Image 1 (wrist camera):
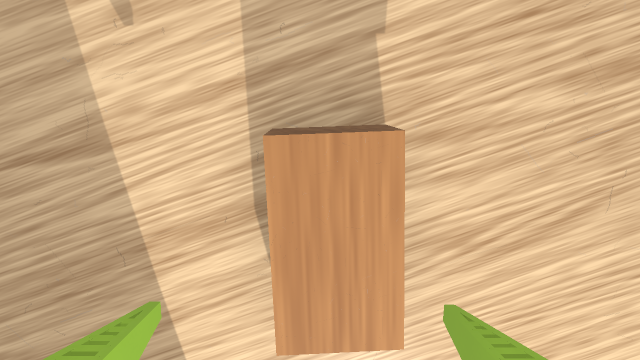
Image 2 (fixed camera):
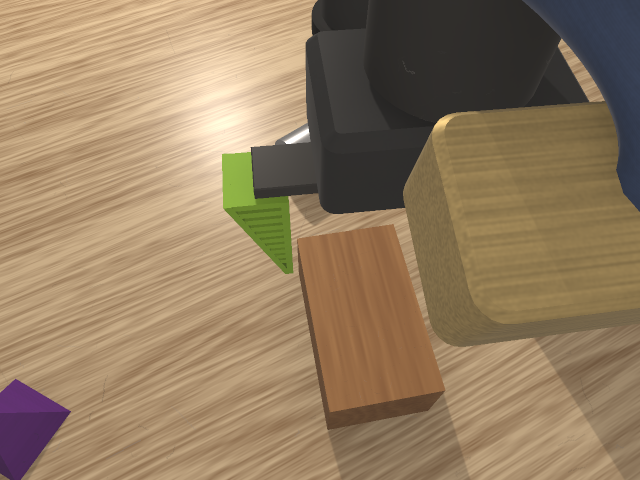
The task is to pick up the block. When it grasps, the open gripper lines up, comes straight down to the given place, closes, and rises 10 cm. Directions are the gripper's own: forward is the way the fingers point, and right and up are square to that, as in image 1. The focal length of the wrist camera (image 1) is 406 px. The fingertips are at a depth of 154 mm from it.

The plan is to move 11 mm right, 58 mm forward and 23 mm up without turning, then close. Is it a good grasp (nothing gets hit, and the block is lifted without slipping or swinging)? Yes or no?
Yes

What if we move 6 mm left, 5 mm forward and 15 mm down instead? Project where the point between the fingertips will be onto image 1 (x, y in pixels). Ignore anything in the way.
(289, 339)

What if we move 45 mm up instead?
(306, 196)

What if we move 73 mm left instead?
(108, 309)

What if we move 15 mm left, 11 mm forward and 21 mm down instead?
(267, 344)
